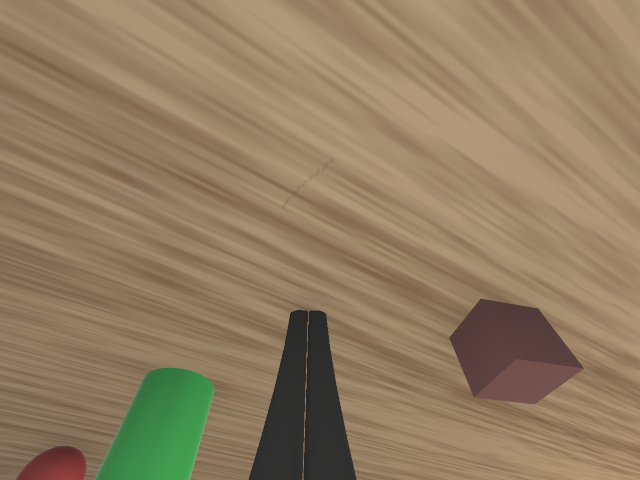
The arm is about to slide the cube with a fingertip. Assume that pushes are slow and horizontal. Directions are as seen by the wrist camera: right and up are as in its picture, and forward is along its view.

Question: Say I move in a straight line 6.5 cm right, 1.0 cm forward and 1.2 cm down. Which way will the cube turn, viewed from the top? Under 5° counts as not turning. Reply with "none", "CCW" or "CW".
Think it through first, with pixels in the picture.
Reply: The push goes from (308, 318) to (485, 344).
In the picture, it goes mostly right.
The center of mass is at (507, 351). Projected to the push's height, it's at (497, 334).
The push's line passes below the center of mass.
Pushing right, below the center of mass, turns it counterclockwise.
Answer: CCW

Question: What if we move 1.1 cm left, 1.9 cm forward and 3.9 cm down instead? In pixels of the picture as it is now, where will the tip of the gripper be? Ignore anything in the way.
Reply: (283, 402)

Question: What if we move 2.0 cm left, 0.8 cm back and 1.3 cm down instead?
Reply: (241, 365)

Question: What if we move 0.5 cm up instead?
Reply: (308, 302)
